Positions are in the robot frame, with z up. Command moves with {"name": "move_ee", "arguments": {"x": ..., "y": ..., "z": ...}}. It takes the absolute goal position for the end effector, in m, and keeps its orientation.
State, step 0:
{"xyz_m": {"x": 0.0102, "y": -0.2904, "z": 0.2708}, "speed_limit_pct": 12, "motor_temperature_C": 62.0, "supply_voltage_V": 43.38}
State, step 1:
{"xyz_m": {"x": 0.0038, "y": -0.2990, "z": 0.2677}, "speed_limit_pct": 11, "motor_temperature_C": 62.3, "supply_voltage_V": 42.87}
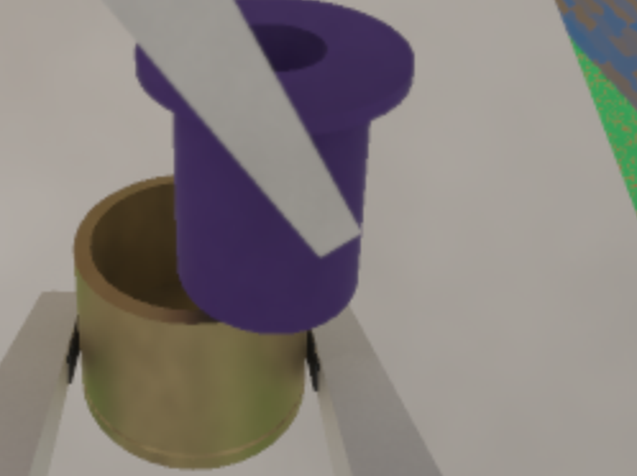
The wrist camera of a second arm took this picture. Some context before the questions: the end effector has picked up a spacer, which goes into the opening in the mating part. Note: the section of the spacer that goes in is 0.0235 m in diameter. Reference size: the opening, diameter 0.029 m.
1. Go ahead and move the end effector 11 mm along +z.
{"name": "move_ee", "arguments": {"x": 0.0038, "y": -0.2990, "z": 0.2787}}
